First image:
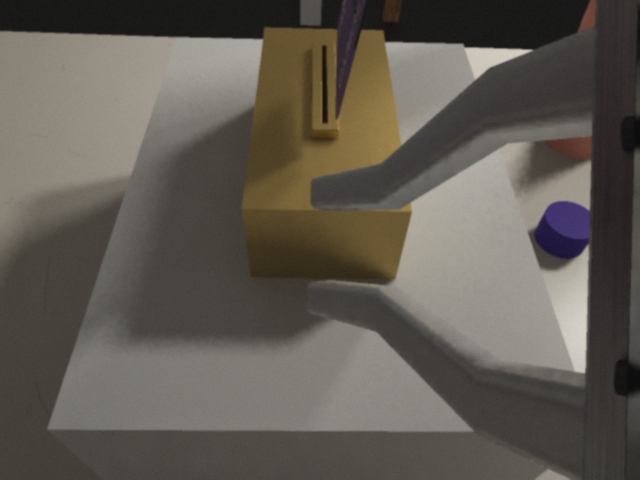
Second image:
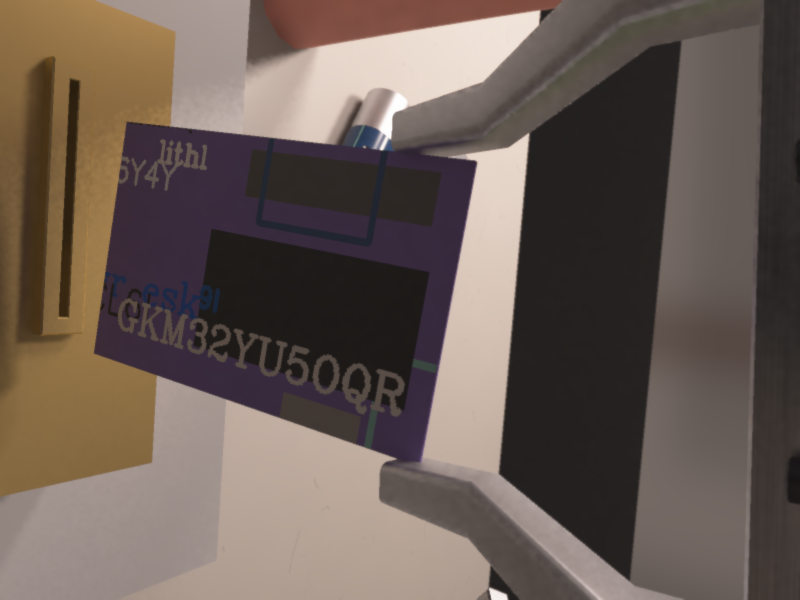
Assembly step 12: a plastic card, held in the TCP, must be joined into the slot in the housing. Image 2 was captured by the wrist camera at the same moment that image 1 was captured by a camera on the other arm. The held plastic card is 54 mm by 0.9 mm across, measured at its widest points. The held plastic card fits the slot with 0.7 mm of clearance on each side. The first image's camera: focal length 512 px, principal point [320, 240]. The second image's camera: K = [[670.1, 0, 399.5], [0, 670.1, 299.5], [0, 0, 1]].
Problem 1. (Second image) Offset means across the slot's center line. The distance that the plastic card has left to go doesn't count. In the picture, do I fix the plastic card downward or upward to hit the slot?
Fix it upward in the picture.

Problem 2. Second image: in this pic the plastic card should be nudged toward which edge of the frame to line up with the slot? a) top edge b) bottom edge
a

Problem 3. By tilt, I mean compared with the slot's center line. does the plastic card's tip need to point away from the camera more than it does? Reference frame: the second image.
yes

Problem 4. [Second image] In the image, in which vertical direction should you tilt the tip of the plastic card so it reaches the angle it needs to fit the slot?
Down

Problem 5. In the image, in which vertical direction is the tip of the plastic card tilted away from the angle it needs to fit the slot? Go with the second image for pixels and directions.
Up

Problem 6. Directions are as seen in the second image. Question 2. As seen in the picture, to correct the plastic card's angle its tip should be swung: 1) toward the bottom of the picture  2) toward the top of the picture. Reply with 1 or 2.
1

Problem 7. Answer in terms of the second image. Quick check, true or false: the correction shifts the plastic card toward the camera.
True
